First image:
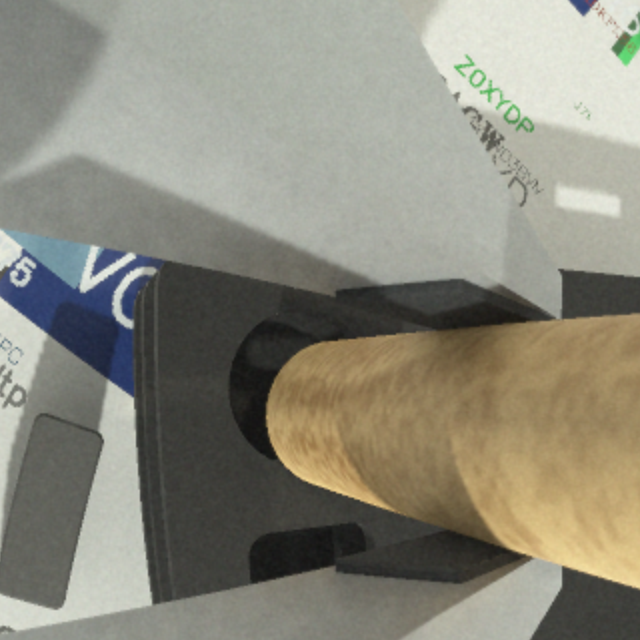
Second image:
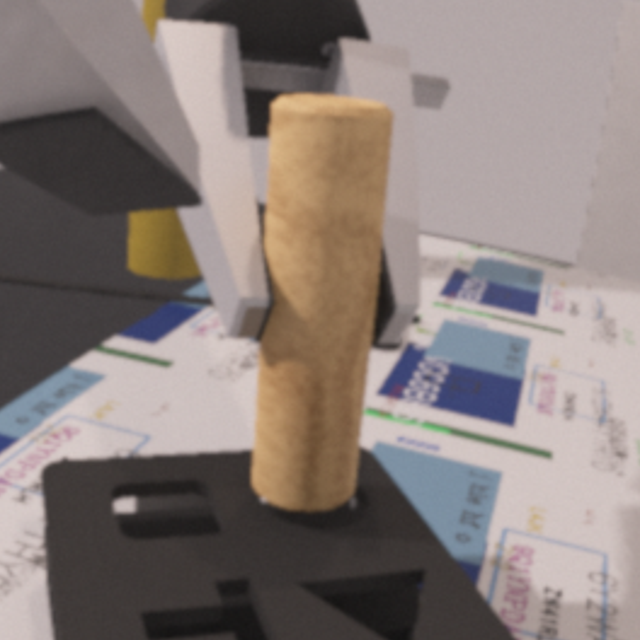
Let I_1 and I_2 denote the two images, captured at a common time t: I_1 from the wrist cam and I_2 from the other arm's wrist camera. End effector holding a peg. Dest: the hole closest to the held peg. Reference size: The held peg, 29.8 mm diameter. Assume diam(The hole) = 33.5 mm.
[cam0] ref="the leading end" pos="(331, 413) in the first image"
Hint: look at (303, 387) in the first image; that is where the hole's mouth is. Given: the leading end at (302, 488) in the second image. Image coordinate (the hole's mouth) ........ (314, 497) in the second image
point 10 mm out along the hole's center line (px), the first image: (319, 386)
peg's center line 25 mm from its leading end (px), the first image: (381, 419)
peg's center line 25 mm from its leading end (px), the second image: (309, 411)
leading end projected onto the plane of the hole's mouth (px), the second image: (300, 505)
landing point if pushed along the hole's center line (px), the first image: (320, 413)

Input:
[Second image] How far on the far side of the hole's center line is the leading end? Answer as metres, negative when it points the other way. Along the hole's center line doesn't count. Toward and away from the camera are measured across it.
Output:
-0.0057

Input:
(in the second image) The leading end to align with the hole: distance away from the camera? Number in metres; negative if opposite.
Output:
0.0057

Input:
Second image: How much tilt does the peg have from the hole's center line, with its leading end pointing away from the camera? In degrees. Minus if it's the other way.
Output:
1.0

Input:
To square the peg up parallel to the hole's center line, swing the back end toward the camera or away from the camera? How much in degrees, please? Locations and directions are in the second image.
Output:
1.0 degrees away

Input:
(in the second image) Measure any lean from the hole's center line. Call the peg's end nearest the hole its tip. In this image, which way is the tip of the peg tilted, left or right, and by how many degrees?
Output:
Right, 2.2 degrees

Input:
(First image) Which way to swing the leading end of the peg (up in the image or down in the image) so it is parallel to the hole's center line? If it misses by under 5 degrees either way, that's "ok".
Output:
ok
